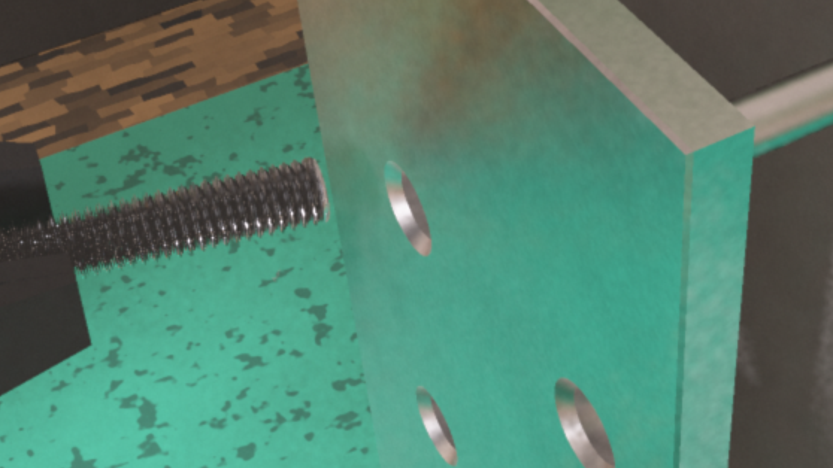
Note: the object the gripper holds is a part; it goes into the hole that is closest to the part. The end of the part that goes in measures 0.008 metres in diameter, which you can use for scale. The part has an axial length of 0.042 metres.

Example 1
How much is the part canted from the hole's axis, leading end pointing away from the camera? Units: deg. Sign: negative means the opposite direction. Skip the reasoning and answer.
-2

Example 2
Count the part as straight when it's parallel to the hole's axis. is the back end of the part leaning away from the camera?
yes

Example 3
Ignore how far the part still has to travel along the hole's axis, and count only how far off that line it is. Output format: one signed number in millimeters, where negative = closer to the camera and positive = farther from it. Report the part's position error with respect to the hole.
5.4

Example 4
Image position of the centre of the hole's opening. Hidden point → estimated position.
(407, 208)

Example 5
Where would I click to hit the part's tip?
(319, 189)

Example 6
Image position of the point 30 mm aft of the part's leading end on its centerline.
(48, 250)

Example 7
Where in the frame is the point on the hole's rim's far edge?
(397, 212)

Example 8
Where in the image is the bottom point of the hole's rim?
(421, 244)

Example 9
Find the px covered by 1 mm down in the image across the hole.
8.9

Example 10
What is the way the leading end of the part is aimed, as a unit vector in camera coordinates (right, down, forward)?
[0.90, -0.24, 0.35]

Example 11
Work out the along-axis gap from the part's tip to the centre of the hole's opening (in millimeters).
7.2 mm

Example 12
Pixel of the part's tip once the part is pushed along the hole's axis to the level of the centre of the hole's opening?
(376, 167)

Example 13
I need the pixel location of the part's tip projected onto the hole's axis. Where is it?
(349, 231)
